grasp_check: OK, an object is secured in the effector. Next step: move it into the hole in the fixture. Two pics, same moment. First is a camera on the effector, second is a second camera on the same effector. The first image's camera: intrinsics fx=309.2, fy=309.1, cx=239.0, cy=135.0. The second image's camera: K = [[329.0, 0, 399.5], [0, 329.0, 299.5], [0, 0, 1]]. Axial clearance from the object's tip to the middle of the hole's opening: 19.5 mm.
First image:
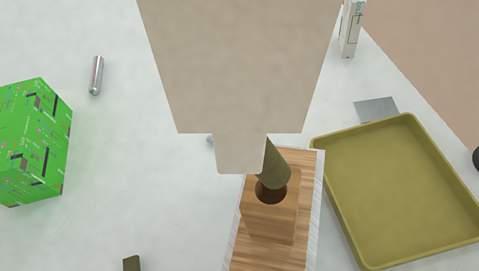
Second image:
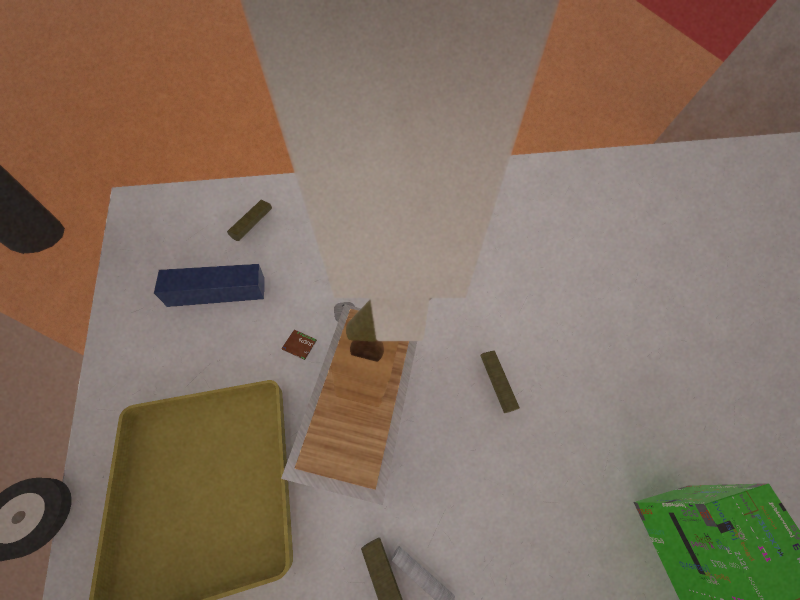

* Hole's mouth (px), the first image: (270, 189)
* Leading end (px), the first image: (276, 174)
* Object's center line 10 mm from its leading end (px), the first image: (268, 165)
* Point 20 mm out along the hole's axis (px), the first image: (268, 173)
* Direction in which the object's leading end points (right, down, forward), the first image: [0.46, 0.54, 0.71]
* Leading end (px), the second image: (361, 331)
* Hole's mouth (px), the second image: (367, 348)
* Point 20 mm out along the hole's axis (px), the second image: (369, 333)
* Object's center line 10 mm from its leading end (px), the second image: (369, 324)
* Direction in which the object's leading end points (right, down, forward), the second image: [-0.46, 0.40, 0.80]
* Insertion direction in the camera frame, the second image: [-0.13, 0.51, 0.85]
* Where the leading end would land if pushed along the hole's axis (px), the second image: (360, 347)
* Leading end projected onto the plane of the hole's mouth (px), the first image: (277, 190)

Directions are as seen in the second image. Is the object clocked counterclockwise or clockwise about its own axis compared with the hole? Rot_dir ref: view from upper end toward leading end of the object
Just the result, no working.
Counterclockwise

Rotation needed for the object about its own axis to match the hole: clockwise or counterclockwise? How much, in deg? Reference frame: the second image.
Clockwise, 20 deg

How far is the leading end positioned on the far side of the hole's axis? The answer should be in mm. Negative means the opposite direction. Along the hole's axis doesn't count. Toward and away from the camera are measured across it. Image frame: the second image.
0.7

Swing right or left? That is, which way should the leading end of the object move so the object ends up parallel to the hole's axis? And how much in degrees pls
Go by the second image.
Right, 20 deg

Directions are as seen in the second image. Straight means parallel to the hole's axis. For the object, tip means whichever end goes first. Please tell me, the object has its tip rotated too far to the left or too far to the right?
Too far to the left.

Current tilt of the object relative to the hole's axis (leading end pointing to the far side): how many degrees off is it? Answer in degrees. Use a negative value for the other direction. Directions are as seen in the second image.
3

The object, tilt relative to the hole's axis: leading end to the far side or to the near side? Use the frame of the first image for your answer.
Near side

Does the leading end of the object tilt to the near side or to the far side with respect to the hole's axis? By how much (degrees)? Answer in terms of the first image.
Near side, 4 deg
